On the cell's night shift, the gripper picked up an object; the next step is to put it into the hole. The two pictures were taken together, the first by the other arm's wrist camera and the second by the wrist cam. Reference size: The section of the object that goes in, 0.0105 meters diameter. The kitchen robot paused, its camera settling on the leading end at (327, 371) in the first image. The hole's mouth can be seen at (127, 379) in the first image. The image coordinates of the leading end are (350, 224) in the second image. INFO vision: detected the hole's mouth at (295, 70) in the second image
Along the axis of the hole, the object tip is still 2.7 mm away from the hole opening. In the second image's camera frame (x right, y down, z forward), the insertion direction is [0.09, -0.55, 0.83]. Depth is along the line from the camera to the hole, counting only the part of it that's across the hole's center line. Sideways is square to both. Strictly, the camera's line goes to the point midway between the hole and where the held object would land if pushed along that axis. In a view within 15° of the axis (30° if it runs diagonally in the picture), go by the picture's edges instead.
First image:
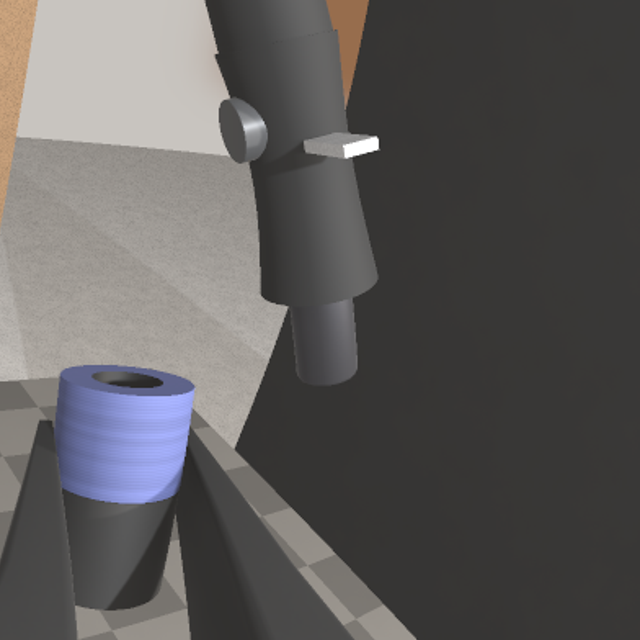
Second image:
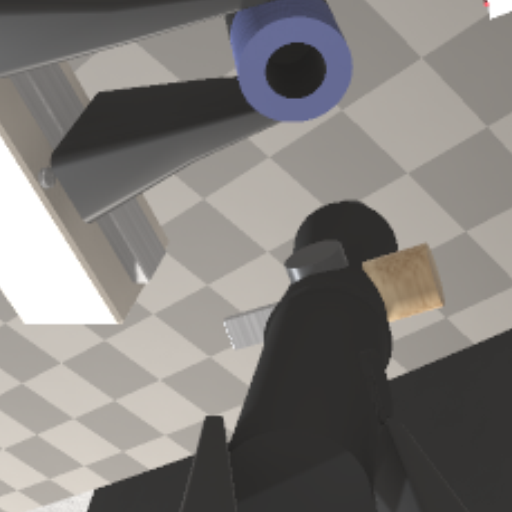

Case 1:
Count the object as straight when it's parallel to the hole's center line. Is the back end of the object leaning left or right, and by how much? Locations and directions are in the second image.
Left, 9°

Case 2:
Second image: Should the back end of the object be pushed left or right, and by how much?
Right, 9°

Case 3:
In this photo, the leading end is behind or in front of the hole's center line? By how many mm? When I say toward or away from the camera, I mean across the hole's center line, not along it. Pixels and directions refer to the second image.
Behind, 34.2 mm

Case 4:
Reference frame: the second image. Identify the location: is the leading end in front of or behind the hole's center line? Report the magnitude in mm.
Behind, 34.2 mm

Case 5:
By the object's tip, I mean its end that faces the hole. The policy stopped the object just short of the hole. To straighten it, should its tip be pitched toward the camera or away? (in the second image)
Its tip should be pitched toward the camera.

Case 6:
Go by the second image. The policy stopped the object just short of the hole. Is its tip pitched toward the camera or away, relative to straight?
Its tip is pitched away from the camera.
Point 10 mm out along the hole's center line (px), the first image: (134, 315)
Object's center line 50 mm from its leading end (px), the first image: (279, 59)
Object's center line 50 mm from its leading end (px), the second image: (329, 336)
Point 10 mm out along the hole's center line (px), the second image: (304, 95)
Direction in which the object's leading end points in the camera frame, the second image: [0.36, -0.32, 0.88]
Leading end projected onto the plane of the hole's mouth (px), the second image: (348, 216)
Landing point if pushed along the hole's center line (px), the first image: (325, 388)

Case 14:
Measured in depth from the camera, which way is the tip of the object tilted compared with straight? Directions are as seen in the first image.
Away from the camera

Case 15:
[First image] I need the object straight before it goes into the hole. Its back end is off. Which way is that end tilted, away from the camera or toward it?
Toward the camera.

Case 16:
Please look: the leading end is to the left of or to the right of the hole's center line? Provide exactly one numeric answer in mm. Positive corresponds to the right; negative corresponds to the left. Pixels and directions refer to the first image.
32.2

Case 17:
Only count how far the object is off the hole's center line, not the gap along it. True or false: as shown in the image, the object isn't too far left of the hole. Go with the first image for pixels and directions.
True
